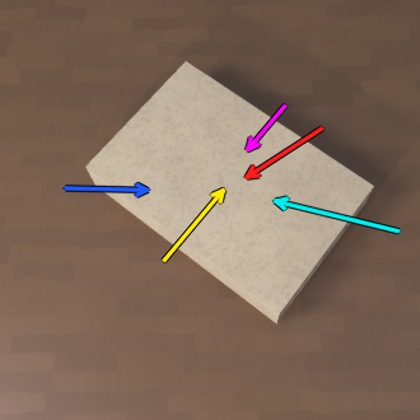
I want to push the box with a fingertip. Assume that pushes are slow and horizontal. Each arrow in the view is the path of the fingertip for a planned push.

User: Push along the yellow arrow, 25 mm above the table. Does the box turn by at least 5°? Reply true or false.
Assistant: false
